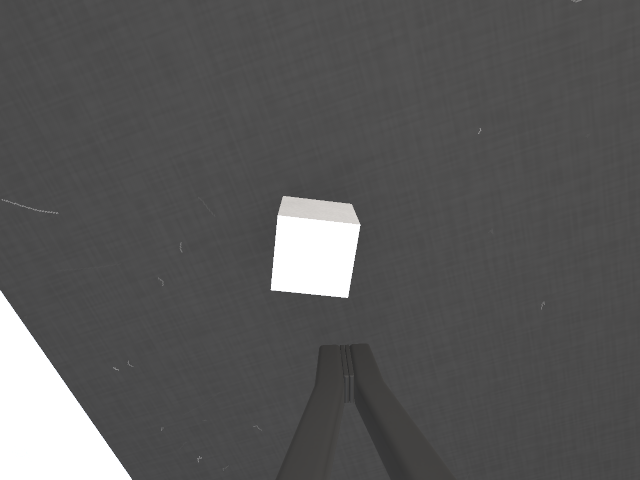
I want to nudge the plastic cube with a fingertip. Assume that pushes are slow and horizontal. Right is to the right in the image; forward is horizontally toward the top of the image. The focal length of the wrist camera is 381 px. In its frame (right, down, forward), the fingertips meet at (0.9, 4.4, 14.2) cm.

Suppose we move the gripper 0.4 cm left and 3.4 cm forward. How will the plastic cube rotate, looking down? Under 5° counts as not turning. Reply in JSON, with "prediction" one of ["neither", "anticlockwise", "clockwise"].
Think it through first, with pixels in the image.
The push goes from (344, 357) to (336, 274).
In the image, it goes mostly up.
The center of mass is at (313, 244).
The push's line passes right of the center of mass.
Pushing up, right of the center of mass, turns it counterclockwise.
Answer: {"prediction": "anticlockwise"}
